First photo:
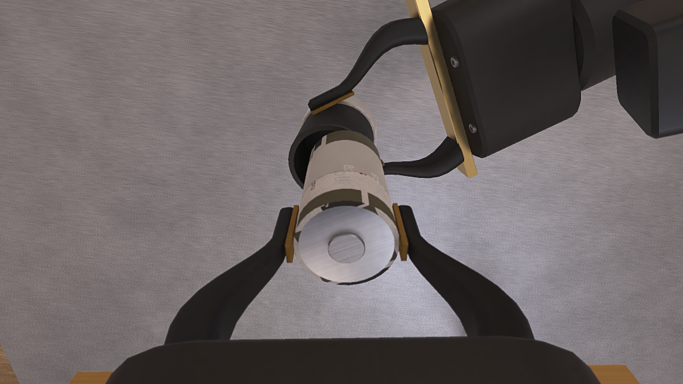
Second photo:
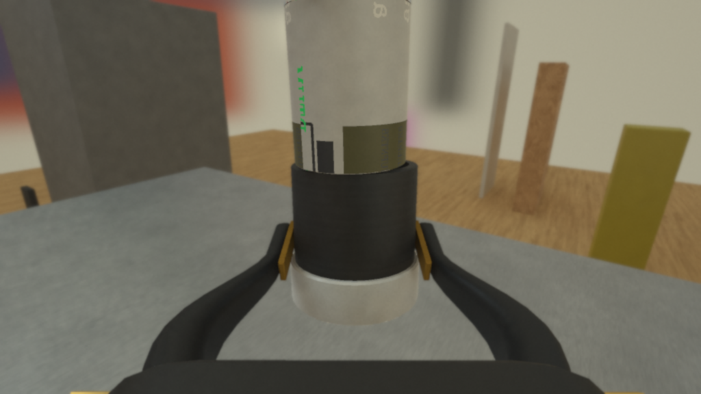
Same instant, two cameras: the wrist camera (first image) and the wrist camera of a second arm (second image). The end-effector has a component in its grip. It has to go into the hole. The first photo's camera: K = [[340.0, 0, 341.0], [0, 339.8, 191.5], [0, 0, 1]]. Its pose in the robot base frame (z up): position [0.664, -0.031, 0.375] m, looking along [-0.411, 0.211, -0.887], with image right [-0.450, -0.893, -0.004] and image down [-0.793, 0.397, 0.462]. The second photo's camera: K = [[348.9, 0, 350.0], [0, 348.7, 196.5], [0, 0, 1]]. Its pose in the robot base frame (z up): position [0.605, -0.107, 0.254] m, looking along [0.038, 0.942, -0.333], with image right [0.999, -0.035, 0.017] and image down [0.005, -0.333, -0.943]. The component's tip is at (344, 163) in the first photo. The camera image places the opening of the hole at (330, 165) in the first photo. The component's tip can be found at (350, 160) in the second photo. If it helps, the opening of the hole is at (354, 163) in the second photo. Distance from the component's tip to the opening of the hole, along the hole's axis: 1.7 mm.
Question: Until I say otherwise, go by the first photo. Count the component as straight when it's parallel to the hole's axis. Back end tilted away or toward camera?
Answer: toward
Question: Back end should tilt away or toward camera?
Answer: away
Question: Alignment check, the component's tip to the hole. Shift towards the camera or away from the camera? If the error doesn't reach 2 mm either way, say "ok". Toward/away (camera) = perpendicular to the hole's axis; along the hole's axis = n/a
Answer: Away
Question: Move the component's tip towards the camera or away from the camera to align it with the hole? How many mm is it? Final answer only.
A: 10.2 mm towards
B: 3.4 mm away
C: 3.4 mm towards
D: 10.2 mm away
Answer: B
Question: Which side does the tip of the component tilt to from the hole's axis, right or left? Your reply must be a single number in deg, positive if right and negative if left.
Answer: -5
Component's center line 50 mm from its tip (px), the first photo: (346, 226)
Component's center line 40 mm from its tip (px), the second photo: (347, 12)
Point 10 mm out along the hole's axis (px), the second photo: (354, 131)
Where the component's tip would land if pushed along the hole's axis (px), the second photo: (350, 166)
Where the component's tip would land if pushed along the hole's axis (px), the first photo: (345, 162)
